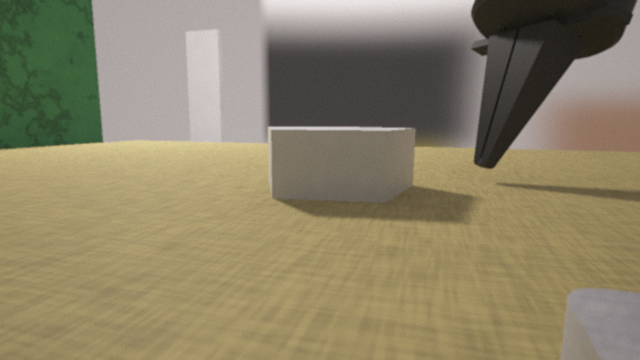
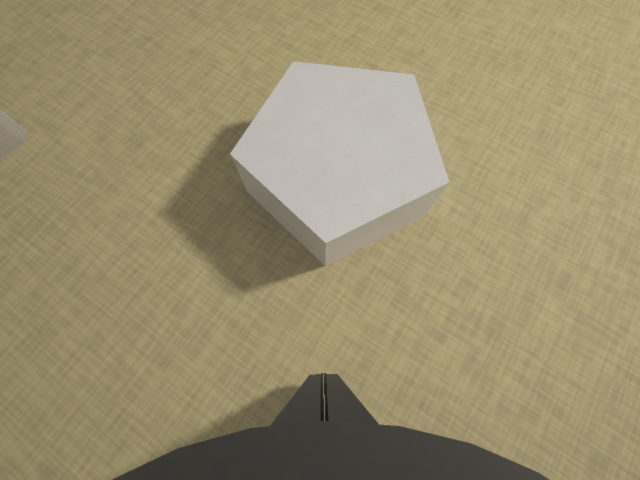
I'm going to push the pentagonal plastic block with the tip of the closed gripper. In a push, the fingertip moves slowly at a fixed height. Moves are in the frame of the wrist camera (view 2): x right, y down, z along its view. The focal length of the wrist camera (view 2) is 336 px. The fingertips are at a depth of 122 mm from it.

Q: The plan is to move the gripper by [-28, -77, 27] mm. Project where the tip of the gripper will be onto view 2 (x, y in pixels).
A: [261, 181]

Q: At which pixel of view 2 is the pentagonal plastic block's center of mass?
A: [340, 160]

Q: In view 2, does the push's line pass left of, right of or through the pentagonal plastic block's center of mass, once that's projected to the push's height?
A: Left of it

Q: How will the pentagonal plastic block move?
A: It slides, and turns clockwise by about 15° (seen from above).
